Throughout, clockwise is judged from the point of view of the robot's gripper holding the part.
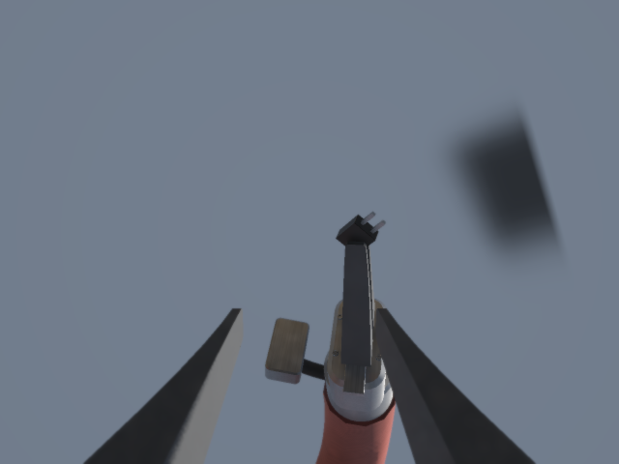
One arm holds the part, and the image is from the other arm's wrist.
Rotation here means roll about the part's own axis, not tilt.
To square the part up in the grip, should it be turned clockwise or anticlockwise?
clockwise
